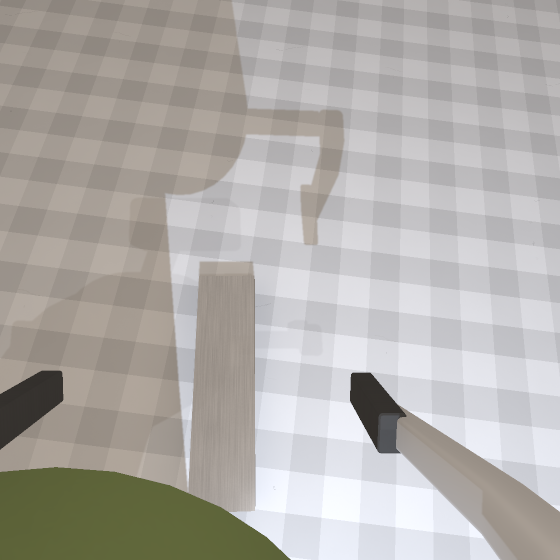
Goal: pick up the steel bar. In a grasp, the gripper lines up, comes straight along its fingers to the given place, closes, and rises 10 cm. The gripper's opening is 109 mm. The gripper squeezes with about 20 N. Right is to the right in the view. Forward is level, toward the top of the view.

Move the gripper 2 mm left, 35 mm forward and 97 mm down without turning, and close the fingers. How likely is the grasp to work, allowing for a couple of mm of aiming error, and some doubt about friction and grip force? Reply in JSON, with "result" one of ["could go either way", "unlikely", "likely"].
{"result": "could go either way"}

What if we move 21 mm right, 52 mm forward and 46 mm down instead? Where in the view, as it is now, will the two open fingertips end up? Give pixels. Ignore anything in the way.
[162, 292] and [364, 295]

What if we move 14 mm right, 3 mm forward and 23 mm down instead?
[123, 382] and [369, 383]

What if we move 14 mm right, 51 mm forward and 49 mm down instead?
[151, 296] and [350, 299]

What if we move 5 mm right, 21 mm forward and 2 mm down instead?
[89, 332] and [358, 335]

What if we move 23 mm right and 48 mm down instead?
[156, 394] and [374, 395]

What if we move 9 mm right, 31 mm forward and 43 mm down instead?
[133, 330] and [346, 333]
